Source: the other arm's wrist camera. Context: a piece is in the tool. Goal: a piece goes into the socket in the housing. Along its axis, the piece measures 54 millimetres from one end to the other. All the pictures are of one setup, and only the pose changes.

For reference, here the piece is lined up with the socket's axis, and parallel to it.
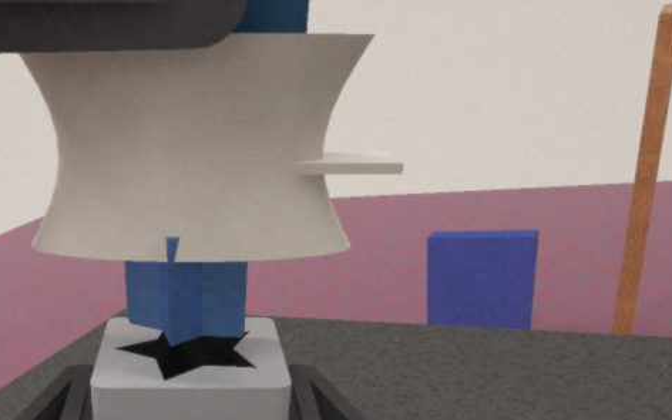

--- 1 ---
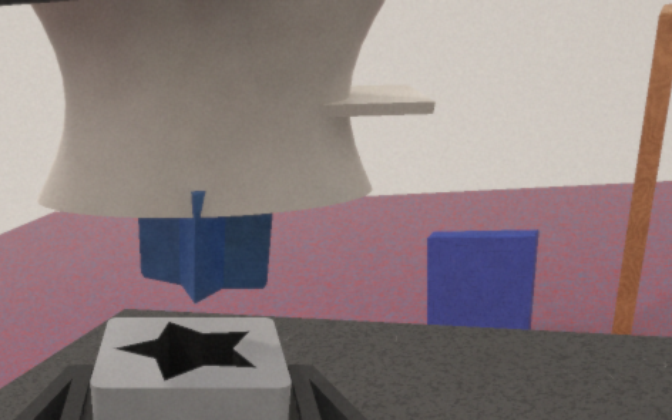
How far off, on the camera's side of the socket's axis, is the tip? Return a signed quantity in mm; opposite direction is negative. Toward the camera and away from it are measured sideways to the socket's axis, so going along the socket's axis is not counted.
0.0

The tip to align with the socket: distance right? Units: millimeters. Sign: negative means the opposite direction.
-2.3

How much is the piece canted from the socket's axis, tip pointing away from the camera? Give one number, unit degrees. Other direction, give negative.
9
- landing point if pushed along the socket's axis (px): (205, 348)

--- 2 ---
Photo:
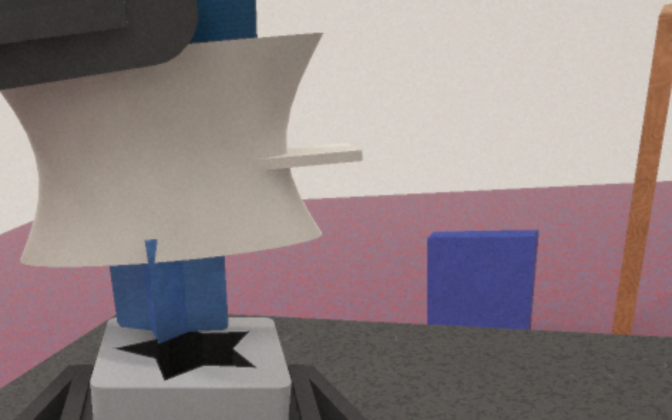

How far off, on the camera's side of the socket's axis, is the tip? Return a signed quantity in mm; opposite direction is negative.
-4.6

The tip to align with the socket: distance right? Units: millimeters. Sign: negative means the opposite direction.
2.0

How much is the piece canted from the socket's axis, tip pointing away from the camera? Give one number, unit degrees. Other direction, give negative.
-2
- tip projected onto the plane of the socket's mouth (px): (177, 336)

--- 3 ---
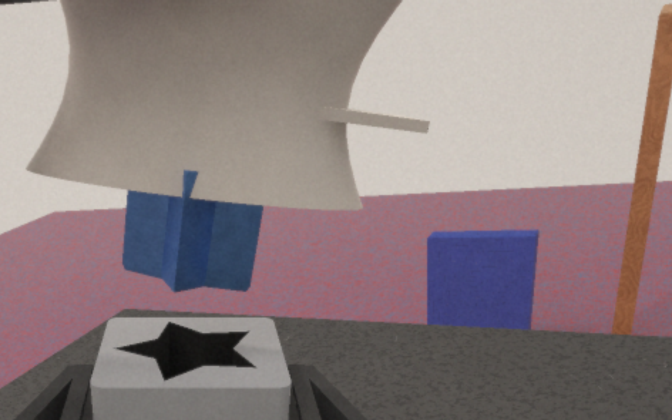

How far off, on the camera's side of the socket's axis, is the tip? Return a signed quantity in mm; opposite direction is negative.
2.6

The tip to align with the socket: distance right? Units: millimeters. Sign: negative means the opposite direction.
0.2

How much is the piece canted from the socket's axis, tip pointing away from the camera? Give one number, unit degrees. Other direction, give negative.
-2
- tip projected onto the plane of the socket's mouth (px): (189, 355)

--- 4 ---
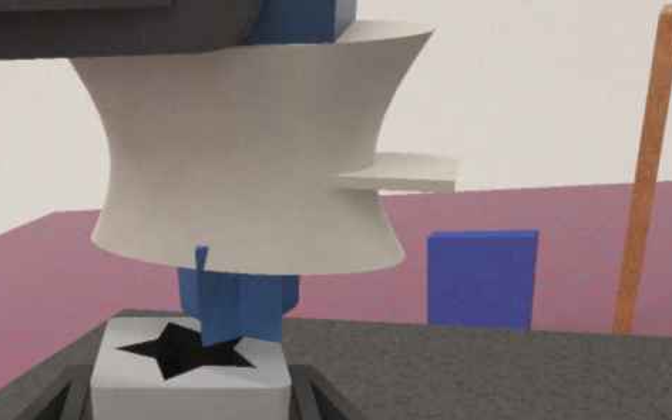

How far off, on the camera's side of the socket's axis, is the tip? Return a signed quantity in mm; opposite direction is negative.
-0.8

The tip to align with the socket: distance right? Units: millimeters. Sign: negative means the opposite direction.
-7.4

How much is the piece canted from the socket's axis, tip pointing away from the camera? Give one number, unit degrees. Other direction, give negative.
9
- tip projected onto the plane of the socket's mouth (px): (239, 347)

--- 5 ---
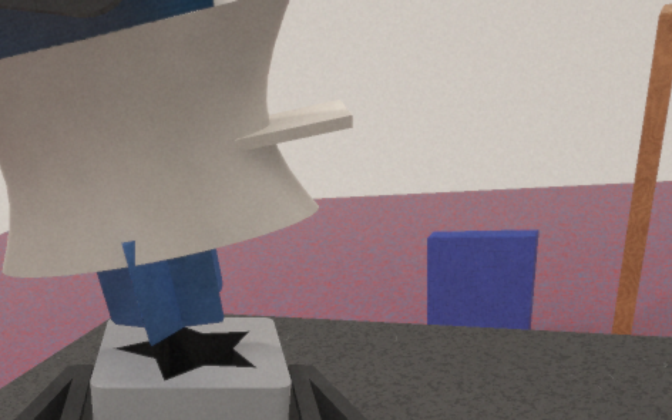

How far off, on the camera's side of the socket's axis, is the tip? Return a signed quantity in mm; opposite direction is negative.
0.1

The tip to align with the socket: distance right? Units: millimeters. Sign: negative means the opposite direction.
2.5

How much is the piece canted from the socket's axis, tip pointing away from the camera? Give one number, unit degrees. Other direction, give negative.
6
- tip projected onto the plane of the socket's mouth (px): (174, 348)

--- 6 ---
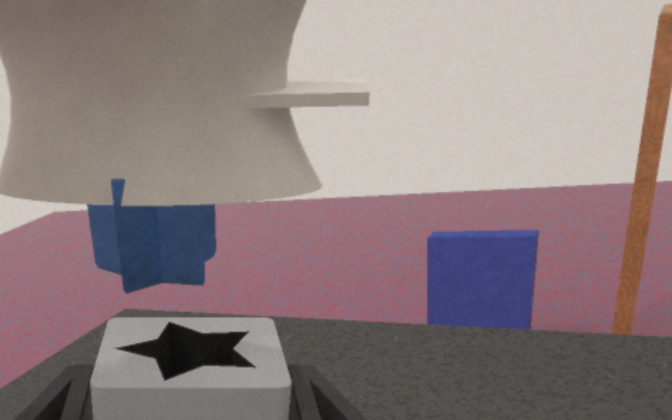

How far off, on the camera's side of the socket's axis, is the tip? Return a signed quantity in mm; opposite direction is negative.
-0.5

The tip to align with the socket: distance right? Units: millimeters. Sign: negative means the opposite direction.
4.6

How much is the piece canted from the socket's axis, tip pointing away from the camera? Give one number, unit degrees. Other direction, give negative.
5
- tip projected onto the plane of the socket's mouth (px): (160, 347)

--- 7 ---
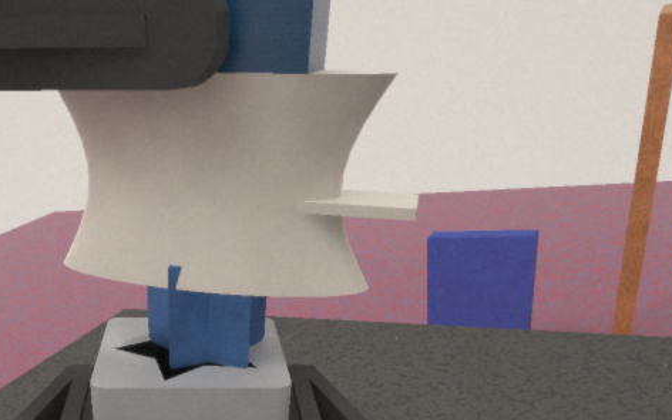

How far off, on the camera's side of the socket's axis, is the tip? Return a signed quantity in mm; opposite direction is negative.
0.4

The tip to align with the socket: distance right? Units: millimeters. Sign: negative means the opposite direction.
-2.5

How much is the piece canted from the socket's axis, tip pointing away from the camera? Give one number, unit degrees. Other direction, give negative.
0
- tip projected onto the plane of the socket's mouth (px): (207, 349)
